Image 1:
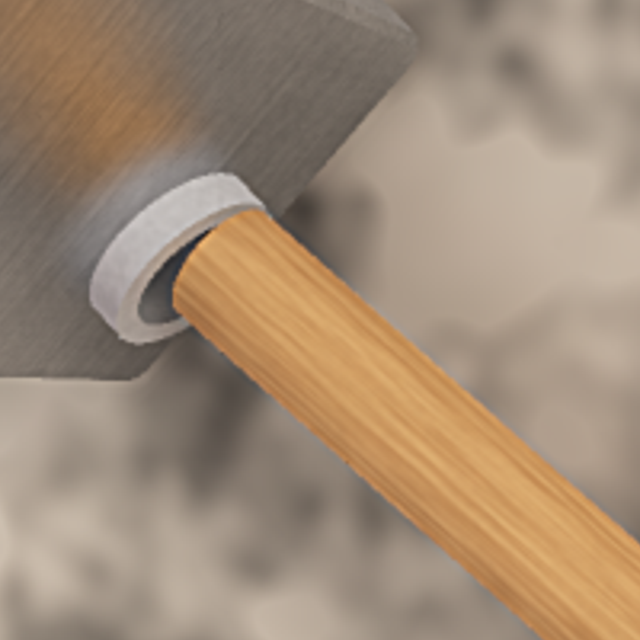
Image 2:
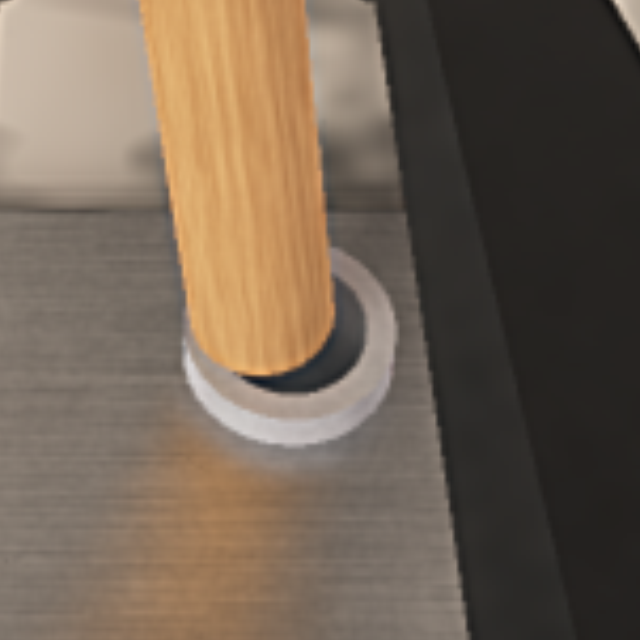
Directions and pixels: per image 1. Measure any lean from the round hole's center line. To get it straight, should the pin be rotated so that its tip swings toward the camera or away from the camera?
Toward the camera

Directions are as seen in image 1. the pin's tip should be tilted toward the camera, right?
yes

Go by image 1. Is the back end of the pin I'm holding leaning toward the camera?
Yes.

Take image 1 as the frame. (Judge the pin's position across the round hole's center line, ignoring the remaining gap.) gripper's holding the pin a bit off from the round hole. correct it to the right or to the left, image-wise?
to the left

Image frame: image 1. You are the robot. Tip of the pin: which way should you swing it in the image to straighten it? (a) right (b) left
a

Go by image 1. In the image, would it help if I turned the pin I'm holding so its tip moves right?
Yes

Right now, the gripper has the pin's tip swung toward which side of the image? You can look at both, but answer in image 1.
Left
